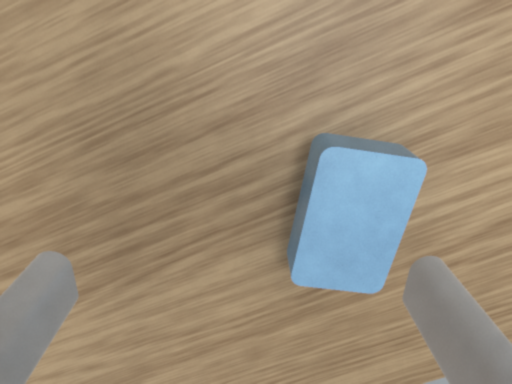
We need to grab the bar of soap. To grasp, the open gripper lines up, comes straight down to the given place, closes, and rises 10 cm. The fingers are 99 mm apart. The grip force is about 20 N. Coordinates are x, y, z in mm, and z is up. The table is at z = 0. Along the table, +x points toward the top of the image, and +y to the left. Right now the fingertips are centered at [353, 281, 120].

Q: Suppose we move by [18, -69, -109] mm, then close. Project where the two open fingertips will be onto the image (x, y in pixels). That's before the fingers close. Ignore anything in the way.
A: [279, 125] and [454, 129]

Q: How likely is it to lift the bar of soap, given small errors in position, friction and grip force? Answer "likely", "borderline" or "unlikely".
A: unlikely

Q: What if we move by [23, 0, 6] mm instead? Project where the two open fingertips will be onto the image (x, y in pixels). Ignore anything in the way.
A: [47, 219] and [428, 224]

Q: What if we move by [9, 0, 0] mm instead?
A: [71, 250] and [408, 254]

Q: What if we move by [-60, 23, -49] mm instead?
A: [98, 314] and [299, 315]

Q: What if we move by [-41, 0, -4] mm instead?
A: [106, 363] and [380, 363]
